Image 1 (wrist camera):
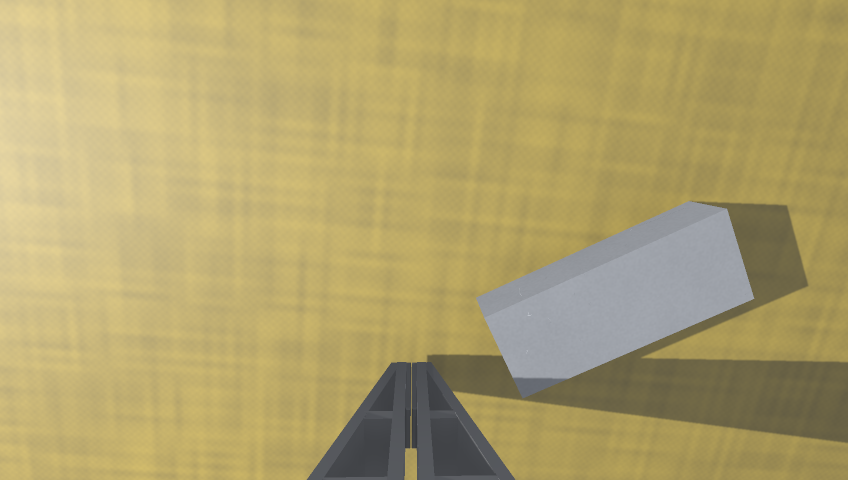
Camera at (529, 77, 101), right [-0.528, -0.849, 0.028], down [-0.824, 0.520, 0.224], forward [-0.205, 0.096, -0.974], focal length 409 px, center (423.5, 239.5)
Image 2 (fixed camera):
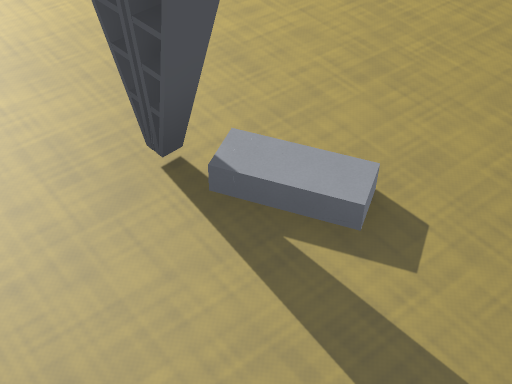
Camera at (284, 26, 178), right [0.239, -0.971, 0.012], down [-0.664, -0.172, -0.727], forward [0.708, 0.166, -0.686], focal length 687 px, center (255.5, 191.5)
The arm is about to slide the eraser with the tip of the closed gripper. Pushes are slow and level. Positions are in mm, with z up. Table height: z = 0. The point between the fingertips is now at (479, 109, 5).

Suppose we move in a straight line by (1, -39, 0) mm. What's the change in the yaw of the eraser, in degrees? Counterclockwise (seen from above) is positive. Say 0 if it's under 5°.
-12

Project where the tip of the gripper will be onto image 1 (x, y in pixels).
(541, 302)

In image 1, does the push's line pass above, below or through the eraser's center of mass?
Above it
